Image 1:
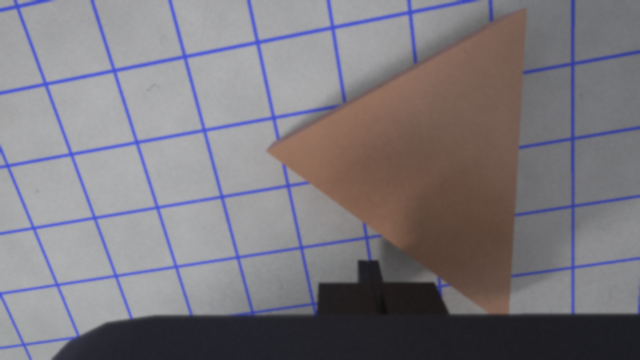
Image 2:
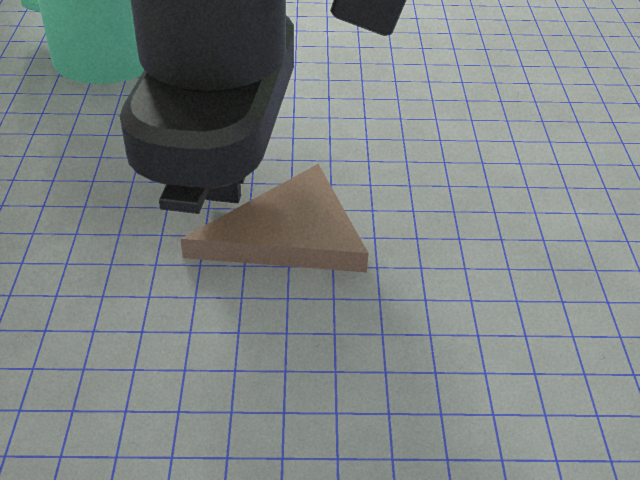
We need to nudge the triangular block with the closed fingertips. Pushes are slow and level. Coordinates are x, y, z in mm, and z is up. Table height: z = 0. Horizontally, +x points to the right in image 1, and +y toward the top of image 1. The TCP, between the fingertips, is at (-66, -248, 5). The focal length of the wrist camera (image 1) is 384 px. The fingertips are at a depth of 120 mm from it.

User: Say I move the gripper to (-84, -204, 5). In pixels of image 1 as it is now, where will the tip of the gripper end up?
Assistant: (310, 146)

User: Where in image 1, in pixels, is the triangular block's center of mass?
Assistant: (427, 168)

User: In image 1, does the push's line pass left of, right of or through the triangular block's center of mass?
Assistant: Left of it

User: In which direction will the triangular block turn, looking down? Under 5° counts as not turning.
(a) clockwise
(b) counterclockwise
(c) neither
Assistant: a
